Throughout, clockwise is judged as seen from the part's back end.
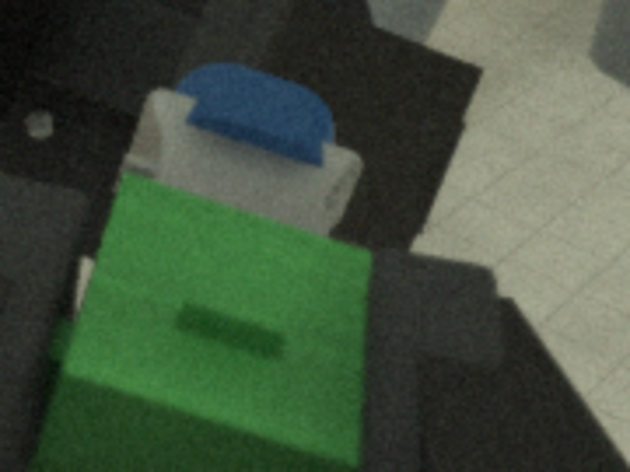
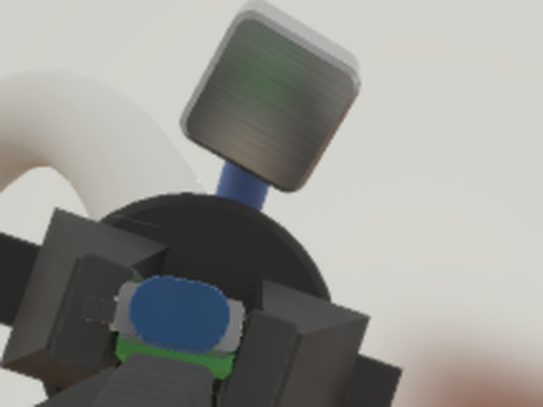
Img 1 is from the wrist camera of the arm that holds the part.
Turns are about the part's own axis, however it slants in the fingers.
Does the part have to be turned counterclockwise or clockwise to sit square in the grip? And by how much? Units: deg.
Counterclockwise, 9 deg
